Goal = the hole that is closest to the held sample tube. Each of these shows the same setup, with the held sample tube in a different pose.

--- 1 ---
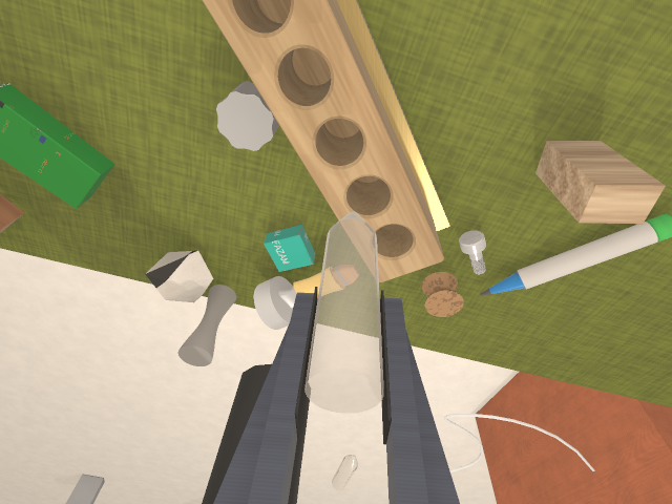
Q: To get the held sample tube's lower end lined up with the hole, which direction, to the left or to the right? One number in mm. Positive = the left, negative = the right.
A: -6
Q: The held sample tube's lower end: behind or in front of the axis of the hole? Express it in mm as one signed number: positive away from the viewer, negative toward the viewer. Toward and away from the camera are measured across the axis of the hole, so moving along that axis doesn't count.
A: -2
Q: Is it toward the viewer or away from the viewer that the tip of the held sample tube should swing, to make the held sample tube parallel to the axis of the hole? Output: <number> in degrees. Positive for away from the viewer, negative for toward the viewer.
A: 0.0
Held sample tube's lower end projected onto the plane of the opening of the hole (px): (354, 194)
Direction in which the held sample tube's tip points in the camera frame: [0.07, -0.61, 0.79]
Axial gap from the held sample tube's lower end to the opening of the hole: 19 mm

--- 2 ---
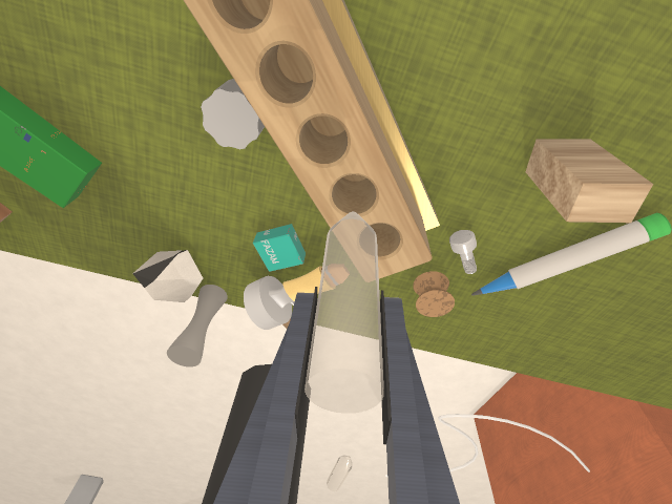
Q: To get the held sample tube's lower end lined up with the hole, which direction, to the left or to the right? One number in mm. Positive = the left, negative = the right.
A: 0
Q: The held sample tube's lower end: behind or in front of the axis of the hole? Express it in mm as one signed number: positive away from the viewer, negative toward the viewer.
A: 0
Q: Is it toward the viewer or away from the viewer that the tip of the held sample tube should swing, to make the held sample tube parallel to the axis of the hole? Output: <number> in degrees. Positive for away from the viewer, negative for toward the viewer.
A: 0.0
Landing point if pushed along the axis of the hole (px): (353, 196)
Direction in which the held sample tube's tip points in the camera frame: [0.07, -0.61, 0.79]
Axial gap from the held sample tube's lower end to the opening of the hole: 17 mm

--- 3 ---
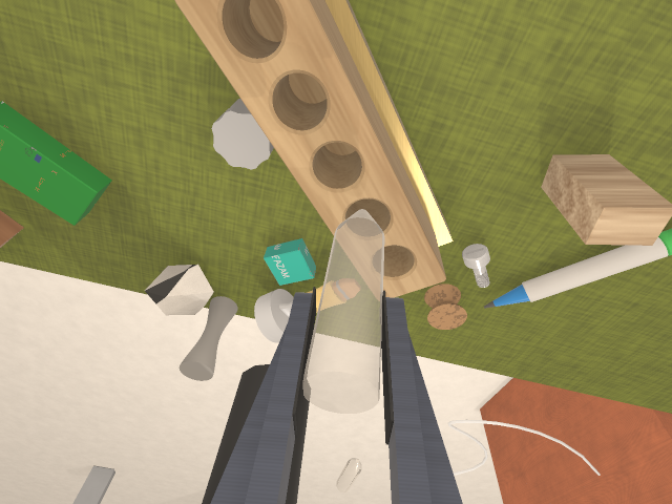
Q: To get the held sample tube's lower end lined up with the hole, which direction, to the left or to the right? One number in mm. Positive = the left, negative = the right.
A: -2
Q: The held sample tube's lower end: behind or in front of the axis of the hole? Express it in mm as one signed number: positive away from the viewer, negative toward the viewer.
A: -9
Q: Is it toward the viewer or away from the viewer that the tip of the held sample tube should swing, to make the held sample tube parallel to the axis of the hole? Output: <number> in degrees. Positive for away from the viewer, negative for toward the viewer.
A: +0.3
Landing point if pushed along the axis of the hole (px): (362, 202)
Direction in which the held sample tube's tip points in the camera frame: [0.13, -0.63, 0.77]
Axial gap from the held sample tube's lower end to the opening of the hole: 9 mm

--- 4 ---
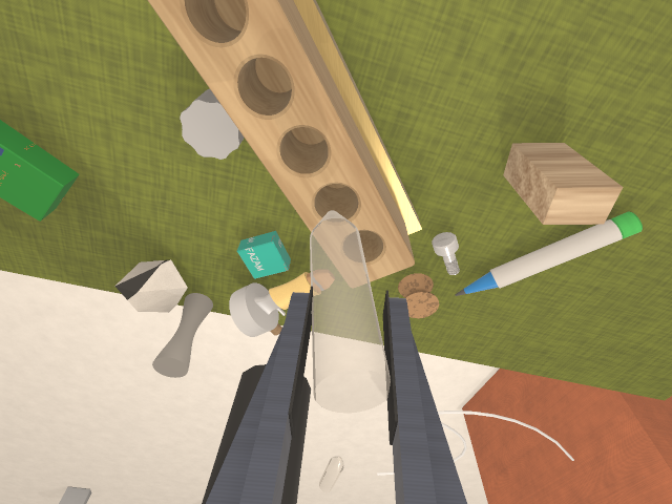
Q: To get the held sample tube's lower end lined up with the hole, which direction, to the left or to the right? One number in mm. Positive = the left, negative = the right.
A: -2
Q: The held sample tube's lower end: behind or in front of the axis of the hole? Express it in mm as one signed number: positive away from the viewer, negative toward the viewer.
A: -4
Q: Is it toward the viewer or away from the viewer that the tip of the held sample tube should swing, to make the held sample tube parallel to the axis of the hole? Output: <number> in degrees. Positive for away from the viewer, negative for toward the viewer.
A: +0.2
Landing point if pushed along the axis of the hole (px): (333, 196)
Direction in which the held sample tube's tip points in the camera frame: [-0.07, -0.62, 0.78]
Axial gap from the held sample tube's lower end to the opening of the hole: 16 mm

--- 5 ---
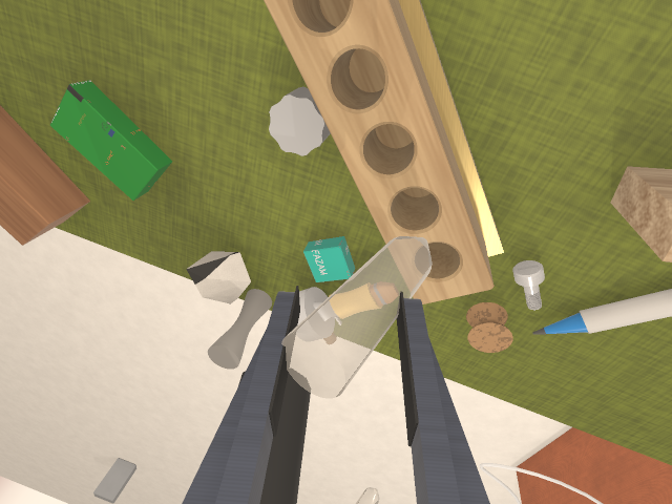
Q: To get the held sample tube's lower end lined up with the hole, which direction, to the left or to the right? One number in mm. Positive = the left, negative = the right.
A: +4
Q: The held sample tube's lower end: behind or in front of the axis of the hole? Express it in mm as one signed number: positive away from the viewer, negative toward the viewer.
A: +8
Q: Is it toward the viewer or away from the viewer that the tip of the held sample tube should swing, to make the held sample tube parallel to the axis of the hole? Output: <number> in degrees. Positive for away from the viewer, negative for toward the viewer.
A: -7.0
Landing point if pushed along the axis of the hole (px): (423, 228)
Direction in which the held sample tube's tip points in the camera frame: [0.52, -0.40, 0.76]
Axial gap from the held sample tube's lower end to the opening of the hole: 12 mm

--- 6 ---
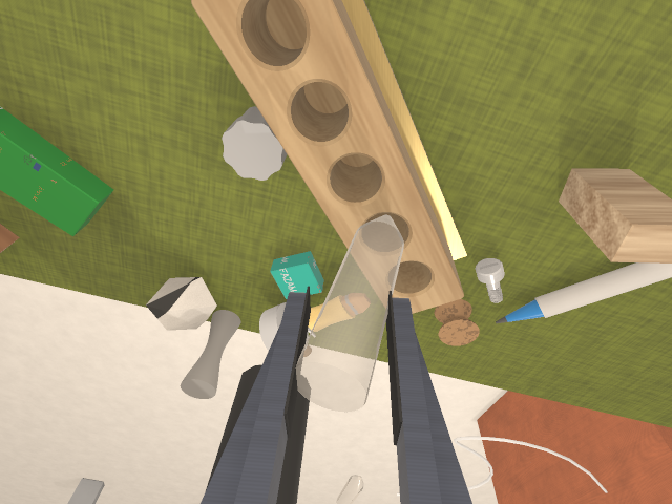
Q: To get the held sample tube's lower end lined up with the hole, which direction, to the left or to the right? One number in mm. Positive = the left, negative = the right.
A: +1
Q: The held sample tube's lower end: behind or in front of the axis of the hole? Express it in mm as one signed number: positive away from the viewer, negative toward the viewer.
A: -8
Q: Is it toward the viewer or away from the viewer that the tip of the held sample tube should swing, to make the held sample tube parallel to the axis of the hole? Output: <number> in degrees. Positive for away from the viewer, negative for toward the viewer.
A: -2.3
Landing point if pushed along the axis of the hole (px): (386, 218)
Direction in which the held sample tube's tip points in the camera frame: [0.28, -0.58, 0.76]
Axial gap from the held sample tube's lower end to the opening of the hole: 1 mm

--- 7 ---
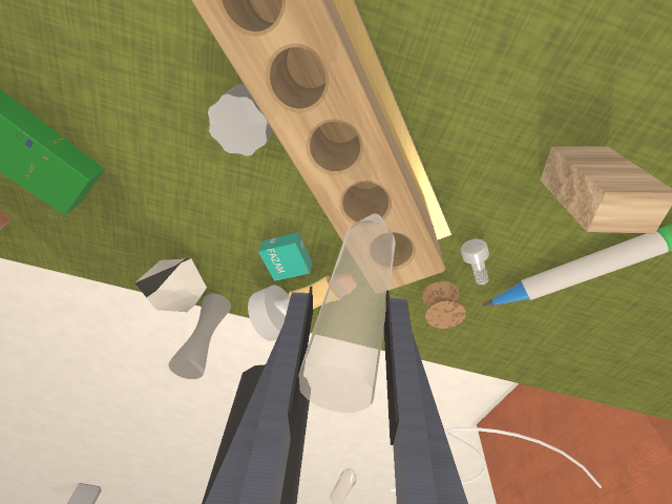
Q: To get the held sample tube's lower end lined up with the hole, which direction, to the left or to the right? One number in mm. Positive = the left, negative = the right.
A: +4
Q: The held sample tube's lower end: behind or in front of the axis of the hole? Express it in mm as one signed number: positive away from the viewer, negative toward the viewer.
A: +1
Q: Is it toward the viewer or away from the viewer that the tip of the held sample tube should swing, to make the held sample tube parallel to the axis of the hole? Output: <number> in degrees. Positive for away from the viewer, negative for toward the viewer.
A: +0.2
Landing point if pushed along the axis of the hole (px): (374, 206)
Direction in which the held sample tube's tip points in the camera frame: [0.21, -0.59, 0.78]
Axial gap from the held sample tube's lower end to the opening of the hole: 11 mm

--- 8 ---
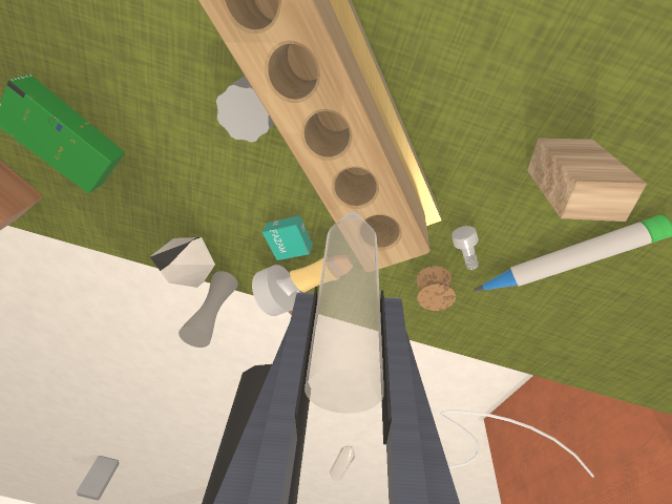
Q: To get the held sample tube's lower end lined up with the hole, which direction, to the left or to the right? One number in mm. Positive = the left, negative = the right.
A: +1
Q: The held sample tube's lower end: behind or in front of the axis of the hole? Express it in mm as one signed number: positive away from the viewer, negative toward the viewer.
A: -2
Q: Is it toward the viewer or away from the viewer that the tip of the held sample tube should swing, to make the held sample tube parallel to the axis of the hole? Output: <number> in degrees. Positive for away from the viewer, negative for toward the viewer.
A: -0.6
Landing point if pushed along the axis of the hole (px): (357, 185)
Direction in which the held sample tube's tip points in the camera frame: [0.07, -0.61, 0.79]
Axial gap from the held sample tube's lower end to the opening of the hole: 27 mm
